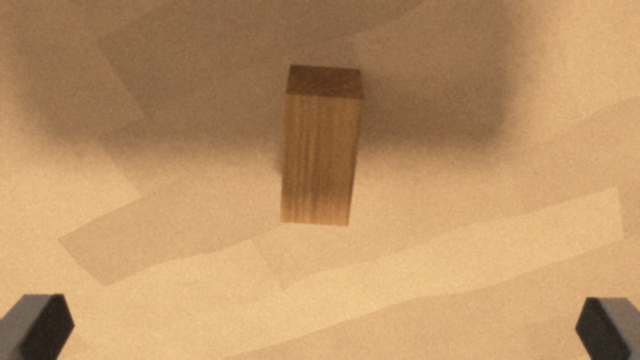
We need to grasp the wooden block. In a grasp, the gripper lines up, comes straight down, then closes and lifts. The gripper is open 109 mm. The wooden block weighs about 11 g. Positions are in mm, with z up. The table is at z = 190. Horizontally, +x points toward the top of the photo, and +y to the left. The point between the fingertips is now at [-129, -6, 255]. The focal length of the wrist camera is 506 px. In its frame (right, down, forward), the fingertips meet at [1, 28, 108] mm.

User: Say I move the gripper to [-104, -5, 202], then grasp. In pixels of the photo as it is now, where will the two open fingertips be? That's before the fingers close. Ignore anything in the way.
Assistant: [124, 104] and [518, 105]

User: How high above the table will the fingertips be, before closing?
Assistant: 12 mm

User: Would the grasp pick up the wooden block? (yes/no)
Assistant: yes
